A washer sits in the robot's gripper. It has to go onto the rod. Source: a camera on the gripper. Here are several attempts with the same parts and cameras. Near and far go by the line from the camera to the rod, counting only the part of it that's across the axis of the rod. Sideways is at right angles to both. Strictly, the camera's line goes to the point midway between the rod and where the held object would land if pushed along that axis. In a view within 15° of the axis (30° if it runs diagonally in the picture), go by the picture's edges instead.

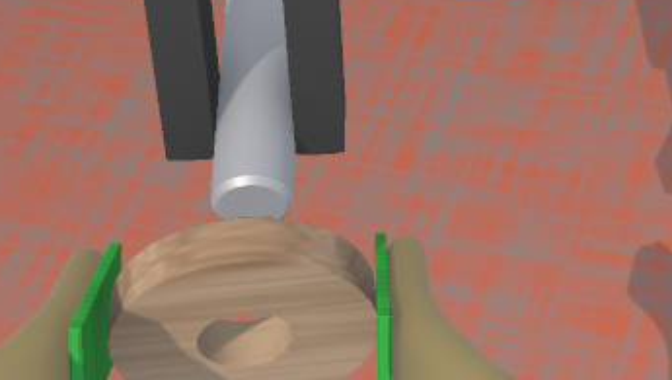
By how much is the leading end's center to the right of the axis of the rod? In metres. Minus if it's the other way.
-0.0003

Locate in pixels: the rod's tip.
(251, 206)

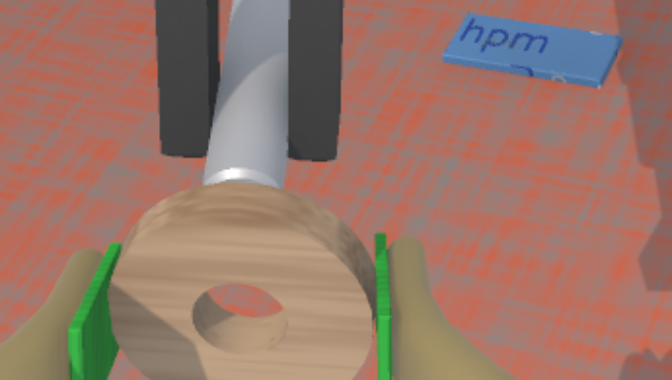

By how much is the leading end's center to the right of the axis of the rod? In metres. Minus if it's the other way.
0.0025

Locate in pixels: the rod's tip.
(241, 201)

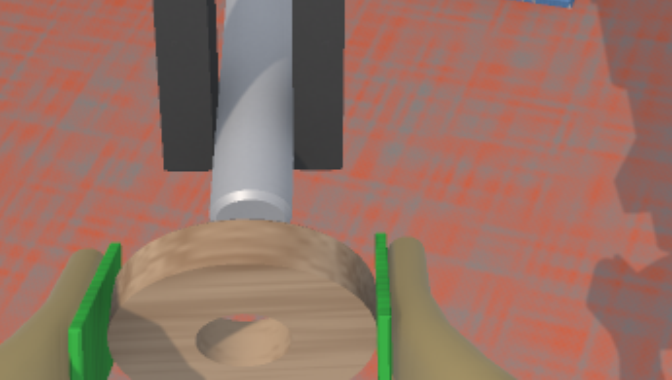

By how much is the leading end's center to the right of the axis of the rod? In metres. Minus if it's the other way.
0.0000

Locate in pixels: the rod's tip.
(250, 220)

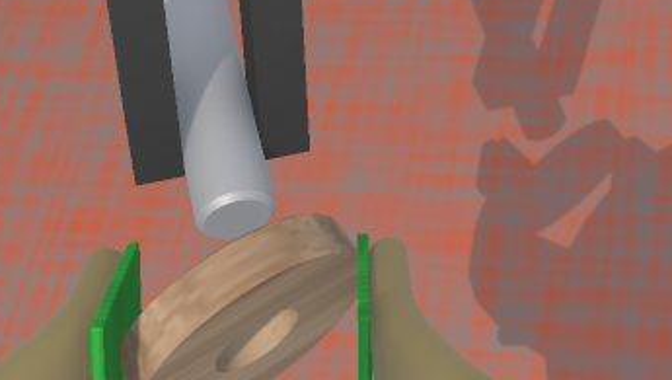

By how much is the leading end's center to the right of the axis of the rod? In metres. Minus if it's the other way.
-0.0030

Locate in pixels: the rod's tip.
(237, 219)

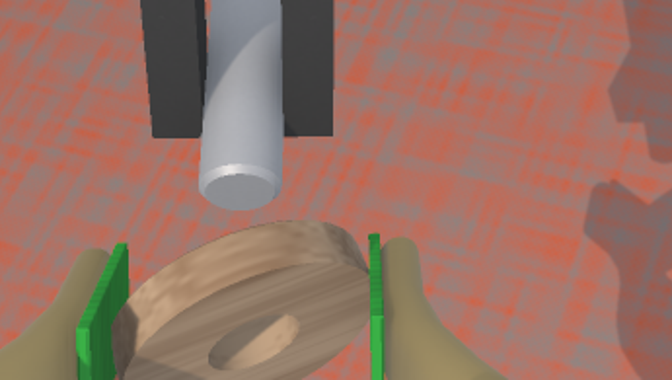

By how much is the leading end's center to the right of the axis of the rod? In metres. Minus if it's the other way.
0.0003

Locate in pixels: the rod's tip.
(240, 192)

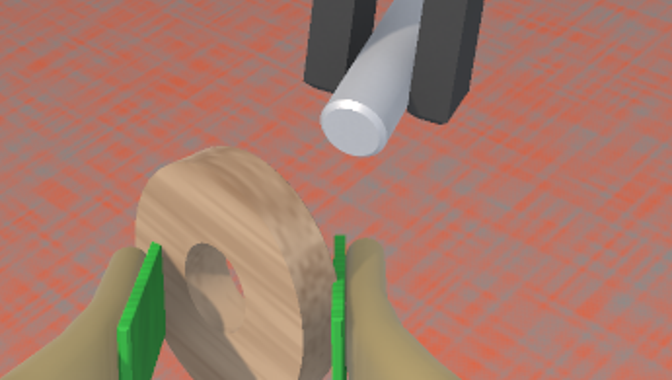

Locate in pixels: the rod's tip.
(351, 132)

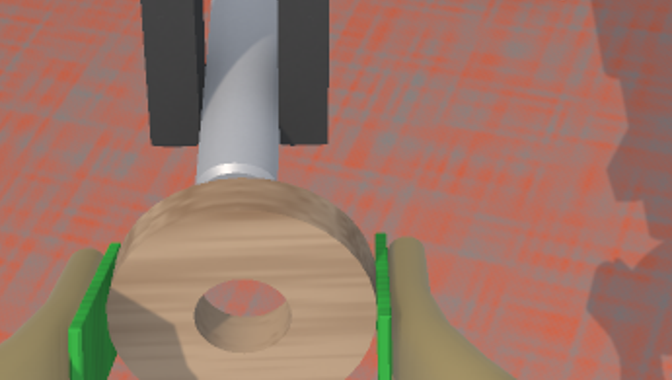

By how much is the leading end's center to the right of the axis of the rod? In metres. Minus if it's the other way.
0.0020

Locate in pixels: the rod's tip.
(236, 193)

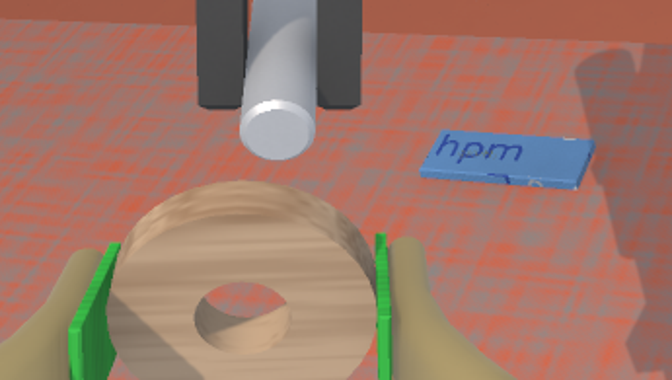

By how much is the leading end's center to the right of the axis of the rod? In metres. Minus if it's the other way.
-0.0026

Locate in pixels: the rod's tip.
(277, 134)
